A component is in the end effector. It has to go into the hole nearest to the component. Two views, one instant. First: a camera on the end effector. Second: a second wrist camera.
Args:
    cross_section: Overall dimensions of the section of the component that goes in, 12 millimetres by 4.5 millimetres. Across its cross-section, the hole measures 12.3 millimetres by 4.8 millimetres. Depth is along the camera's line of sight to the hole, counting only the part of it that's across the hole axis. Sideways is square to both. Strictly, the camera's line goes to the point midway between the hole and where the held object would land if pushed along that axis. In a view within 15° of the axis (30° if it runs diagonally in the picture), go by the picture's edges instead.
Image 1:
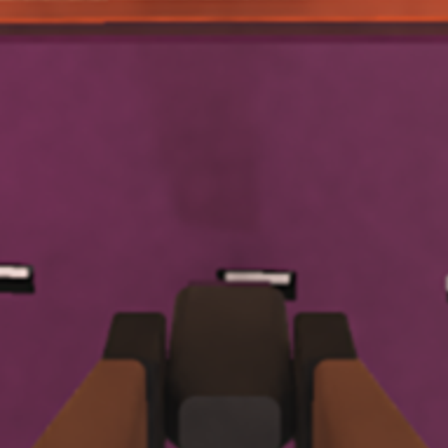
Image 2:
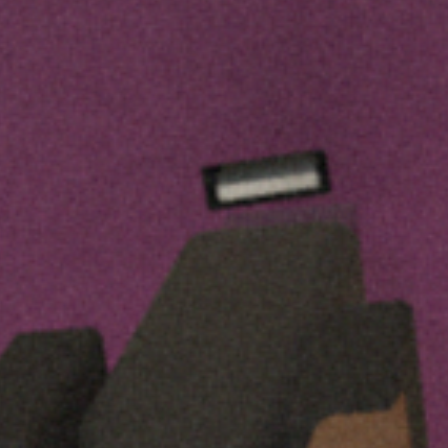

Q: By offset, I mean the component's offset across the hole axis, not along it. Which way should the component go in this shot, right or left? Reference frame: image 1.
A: It should go right.
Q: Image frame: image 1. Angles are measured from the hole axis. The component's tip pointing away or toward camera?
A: away
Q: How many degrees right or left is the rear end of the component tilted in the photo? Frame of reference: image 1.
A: 8° right.
